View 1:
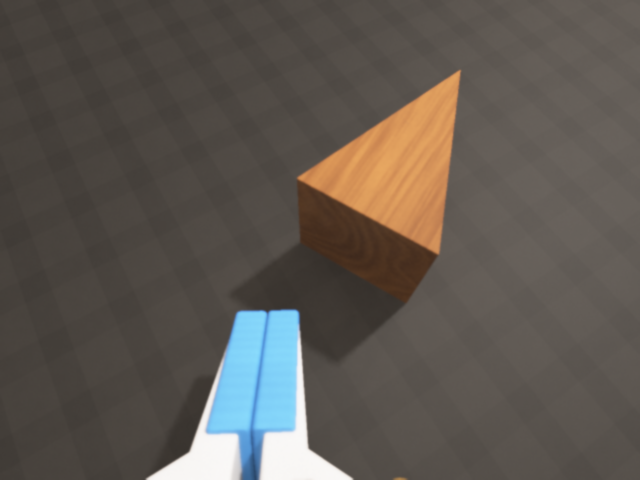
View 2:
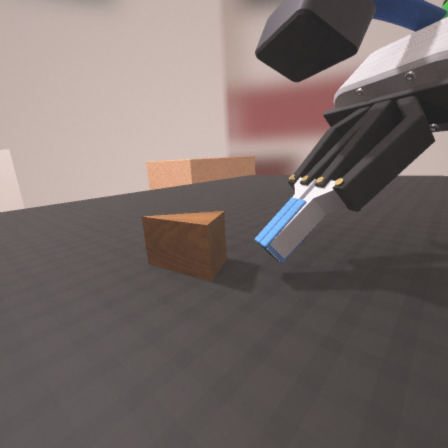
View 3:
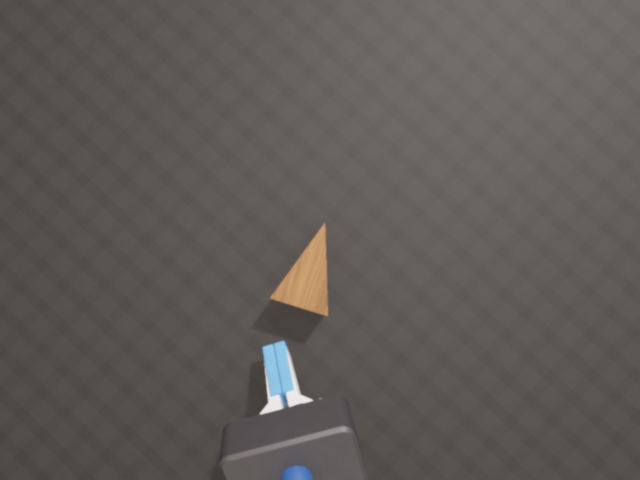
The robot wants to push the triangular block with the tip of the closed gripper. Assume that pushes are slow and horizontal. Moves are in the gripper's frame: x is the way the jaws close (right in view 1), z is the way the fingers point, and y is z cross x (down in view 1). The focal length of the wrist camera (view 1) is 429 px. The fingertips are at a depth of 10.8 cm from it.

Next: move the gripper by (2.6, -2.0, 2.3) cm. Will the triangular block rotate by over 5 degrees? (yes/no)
no

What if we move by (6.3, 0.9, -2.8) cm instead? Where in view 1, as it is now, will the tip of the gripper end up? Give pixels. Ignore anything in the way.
(570, 453)
